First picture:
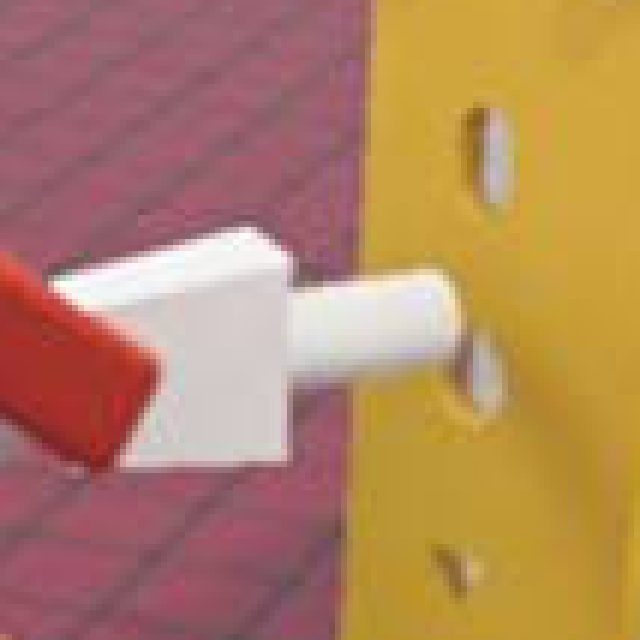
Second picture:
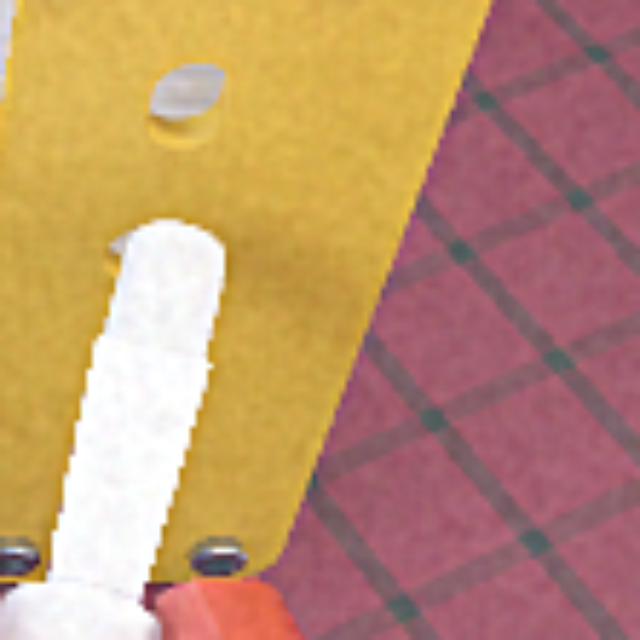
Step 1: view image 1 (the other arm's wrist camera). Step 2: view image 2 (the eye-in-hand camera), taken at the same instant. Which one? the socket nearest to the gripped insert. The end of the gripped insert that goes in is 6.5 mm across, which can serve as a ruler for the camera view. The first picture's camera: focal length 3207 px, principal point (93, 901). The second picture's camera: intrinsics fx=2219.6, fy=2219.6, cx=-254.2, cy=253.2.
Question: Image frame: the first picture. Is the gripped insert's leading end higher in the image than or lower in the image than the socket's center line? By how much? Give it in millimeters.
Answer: Higher, 4.5 mm
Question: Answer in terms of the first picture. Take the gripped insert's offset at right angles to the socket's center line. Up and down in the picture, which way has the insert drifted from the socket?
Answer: Up
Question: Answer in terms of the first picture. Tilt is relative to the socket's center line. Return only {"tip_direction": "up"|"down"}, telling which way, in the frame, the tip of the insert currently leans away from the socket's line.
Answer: {"tip_direction": "down"}
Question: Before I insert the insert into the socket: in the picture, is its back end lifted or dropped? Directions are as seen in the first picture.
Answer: Lifted
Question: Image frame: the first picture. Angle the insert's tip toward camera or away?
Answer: away
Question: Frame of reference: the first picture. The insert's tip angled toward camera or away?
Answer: toward
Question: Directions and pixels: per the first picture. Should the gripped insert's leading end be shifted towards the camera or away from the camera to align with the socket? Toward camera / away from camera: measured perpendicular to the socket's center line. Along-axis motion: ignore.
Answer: Away
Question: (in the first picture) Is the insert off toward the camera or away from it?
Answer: toward
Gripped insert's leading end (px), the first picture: (438, 319)
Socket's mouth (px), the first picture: (468, 376)
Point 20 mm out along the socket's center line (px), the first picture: (260, 443)
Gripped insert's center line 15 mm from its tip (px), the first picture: (243, 349)
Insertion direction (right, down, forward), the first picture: [0.77, -0.32, 0.55]
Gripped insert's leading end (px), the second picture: (177, 252)
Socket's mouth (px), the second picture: (154, 256)
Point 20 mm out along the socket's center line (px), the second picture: (189, 505)
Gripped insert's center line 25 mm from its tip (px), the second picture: (98, 572)
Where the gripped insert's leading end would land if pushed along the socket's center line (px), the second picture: (170, 208)
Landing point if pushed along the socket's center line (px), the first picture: (476, 307)
